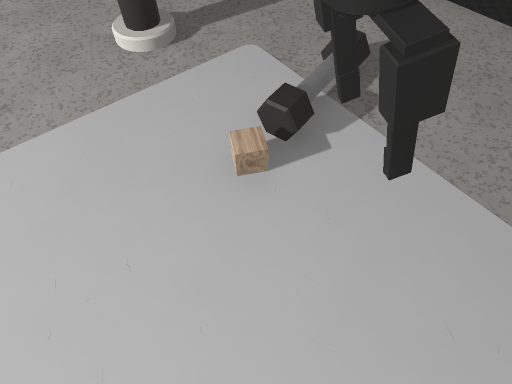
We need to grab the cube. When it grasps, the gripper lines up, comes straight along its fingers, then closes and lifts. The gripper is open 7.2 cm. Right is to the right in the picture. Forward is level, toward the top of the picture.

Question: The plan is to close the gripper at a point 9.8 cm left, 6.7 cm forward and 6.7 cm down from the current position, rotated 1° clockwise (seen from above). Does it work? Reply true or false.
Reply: false

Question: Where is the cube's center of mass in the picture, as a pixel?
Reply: [248, 151]
